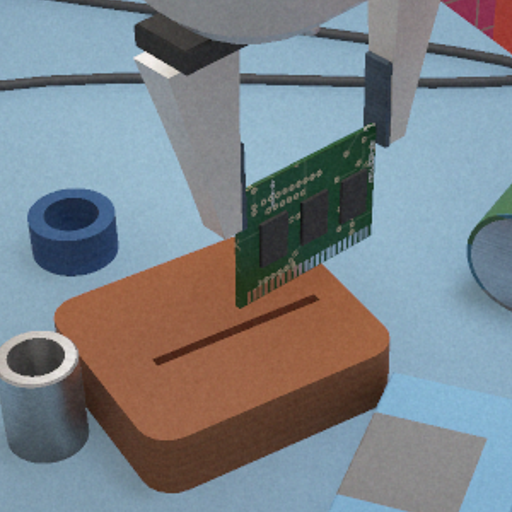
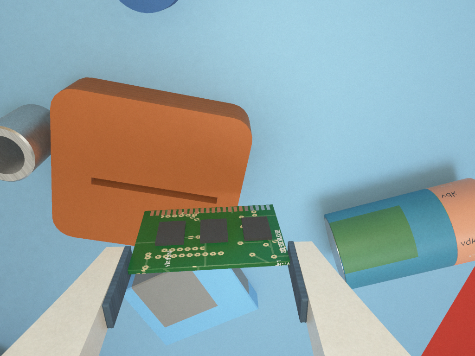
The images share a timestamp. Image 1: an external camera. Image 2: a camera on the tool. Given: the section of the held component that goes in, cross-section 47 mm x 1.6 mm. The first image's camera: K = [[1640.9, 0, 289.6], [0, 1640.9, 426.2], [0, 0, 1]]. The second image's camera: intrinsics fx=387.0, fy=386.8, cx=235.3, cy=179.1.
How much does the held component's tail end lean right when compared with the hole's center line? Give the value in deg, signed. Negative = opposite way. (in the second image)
+2
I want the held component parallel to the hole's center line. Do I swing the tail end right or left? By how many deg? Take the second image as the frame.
2° left
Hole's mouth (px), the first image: (237, 329)
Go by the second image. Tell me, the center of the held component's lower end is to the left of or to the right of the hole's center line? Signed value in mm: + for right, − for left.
+21.2
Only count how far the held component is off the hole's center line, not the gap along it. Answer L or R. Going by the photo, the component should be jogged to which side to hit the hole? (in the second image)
L
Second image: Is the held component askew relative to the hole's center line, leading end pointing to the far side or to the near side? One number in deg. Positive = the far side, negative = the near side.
+2
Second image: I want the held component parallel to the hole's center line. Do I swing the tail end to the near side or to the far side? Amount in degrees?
2° to the far side
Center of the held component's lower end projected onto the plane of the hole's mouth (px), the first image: (305, 298)
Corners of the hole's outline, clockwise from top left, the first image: (151, 359), (314, 294), (320, 300), (157, 366)
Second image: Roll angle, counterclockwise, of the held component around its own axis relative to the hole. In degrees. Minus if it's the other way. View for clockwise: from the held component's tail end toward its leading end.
+12
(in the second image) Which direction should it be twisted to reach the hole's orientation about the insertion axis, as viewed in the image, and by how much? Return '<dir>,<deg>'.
clockwise,12
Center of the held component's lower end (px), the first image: (305, 270)
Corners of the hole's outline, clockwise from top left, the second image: (91, 177), (217, 197), (216, 203), (91, 184)
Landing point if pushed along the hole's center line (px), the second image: (210, 197)
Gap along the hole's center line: 9.2 mm
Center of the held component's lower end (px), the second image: (209, 209)
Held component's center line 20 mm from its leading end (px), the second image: (209, 240)
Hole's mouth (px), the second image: (155, 190)
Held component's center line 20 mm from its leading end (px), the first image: (306, 205)
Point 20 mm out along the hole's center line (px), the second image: (145, 218)
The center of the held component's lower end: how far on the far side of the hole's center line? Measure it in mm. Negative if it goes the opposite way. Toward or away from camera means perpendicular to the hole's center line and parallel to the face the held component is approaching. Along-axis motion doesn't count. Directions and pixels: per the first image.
+11.7
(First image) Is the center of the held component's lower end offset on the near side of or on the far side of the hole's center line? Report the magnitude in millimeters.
11.7 mm to the far side
